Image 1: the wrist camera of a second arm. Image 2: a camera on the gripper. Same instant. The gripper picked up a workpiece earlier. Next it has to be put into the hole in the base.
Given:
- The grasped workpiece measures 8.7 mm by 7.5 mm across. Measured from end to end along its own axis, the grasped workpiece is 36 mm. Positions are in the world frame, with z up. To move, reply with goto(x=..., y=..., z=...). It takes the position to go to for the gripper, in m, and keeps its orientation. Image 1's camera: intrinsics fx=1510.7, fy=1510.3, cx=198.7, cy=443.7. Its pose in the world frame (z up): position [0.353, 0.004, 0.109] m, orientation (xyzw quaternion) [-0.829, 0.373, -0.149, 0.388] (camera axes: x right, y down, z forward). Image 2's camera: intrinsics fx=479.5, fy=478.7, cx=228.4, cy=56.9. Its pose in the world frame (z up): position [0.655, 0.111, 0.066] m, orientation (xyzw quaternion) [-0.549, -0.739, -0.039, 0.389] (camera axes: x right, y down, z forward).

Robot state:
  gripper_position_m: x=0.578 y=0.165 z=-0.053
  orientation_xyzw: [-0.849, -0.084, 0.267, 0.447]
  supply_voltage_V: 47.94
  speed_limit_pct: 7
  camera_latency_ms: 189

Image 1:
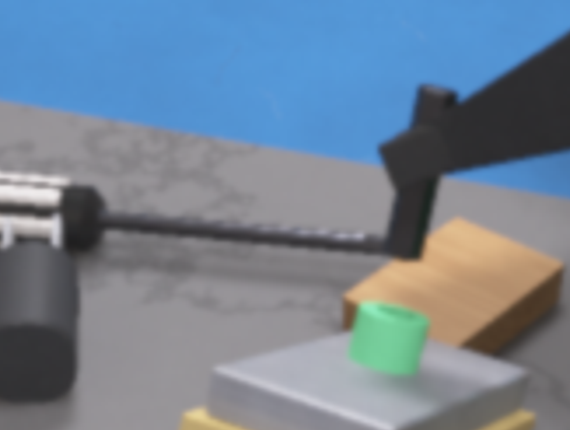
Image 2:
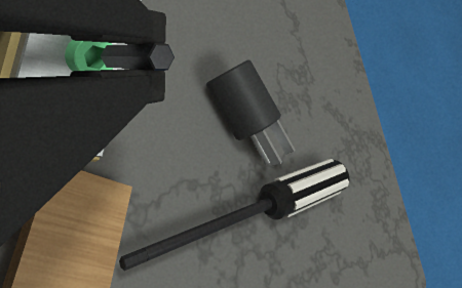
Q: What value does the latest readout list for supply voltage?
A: 47.94 V

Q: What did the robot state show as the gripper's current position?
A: x=0.578 y=0.165 z=-0.053

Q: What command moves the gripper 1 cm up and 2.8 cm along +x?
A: goto(x=0.606, y=0.165, z=-0.043)
